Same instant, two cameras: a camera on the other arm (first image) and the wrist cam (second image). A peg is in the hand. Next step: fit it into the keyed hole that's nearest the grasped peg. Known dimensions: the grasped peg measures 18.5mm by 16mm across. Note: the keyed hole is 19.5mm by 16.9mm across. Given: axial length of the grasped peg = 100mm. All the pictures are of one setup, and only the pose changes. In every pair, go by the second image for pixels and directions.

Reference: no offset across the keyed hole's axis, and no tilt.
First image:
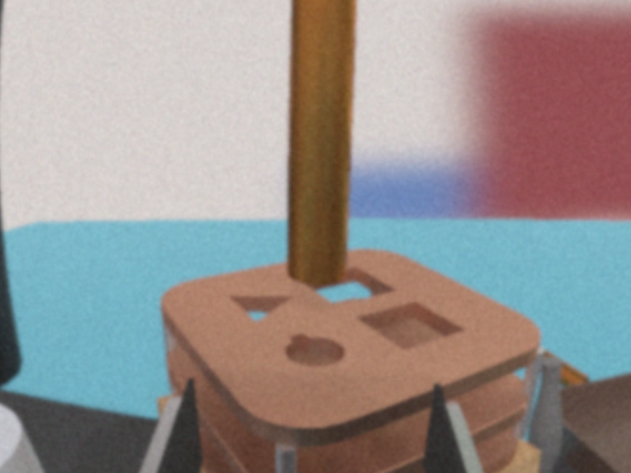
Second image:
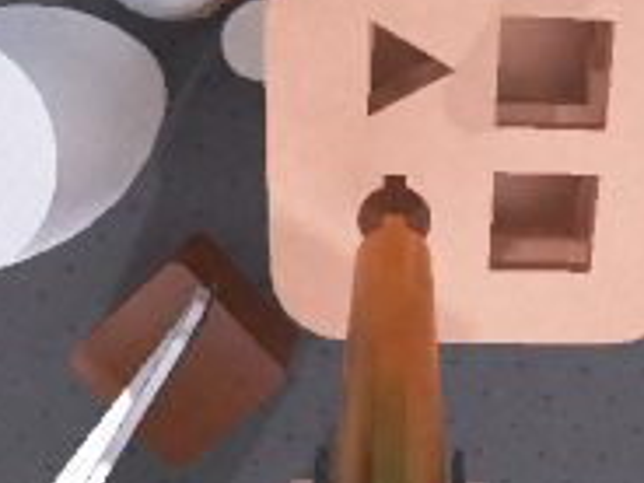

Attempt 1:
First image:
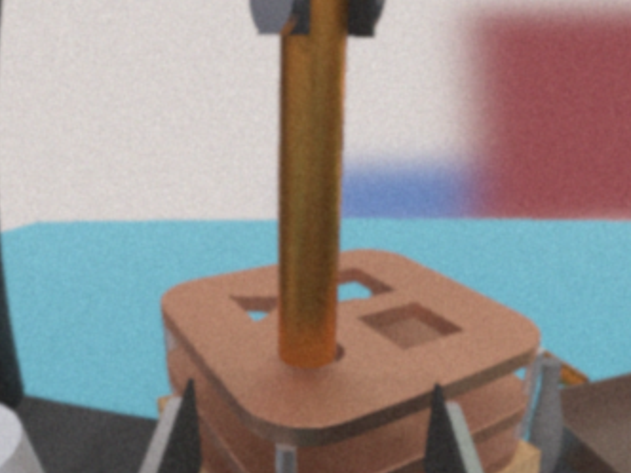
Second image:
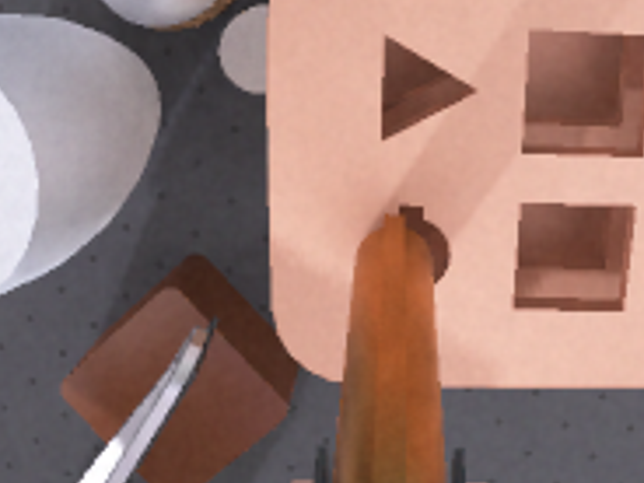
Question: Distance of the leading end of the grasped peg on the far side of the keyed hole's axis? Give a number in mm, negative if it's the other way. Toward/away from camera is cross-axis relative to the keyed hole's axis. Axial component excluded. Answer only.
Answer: +1.2
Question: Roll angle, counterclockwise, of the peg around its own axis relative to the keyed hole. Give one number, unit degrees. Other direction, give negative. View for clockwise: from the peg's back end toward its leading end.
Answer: 0
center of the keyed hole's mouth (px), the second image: (409, 255)
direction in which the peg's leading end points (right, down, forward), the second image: [-0.02, -0.37, 0.93]

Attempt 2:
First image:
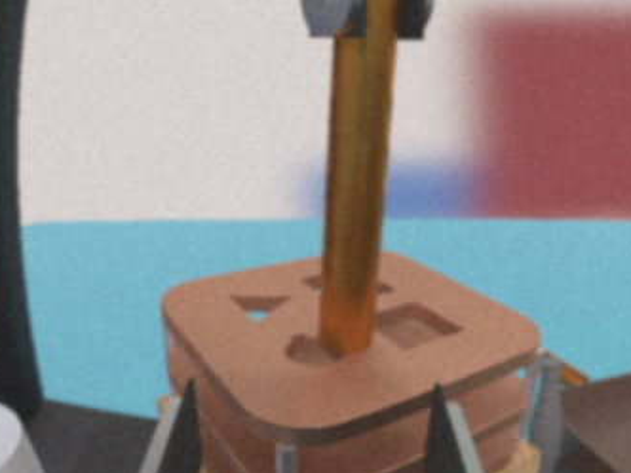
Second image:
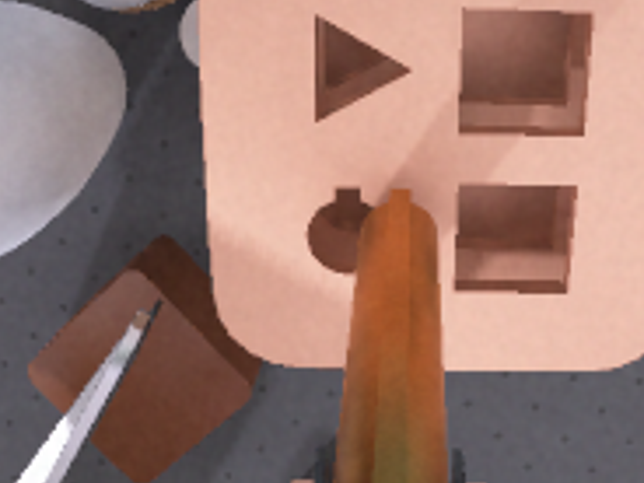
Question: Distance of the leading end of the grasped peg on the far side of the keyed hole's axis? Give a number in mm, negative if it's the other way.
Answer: -1.3
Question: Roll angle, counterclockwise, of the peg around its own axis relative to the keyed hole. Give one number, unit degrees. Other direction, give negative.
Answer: 0
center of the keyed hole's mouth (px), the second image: (347, 237)
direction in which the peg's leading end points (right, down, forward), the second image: [-0.01, -0.44, 0.90]

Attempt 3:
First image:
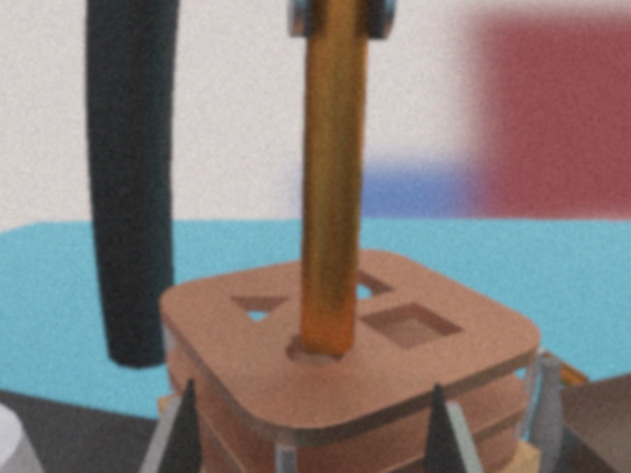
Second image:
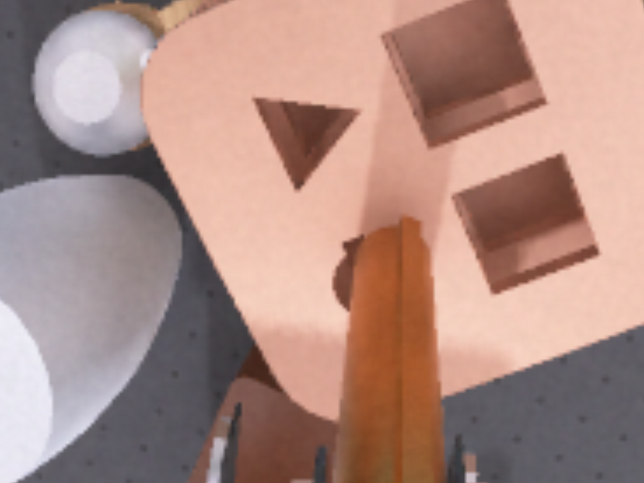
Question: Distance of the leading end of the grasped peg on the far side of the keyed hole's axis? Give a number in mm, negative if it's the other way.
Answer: -5.3
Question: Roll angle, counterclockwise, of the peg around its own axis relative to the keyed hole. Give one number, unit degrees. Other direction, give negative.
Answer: -43
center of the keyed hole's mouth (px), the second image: (372, 284)
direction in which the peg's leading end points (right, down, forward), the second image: [-0.02, -0.37, 0.93]

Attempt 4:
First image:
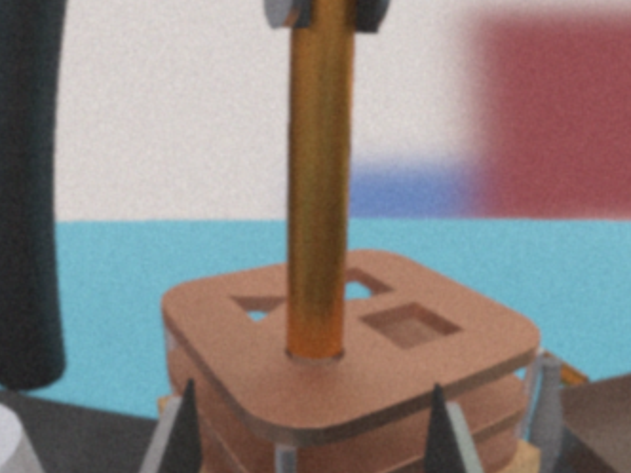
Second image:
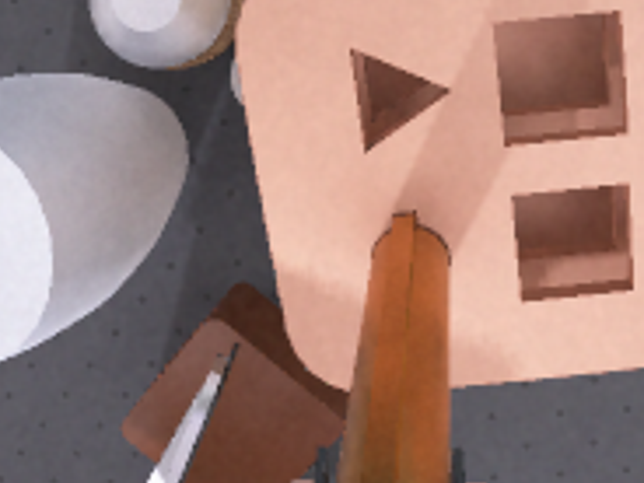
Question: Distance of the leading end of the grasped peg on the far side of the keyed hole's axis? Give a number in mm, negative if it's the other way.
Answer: -0.3
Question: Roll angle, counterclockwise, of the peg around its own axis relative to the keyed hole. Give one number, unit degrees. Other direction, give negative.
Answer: 0
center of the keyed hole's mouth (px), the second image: (410, 260)
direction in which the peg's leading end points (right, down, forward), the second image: [0.02, -0.37, 0.93]
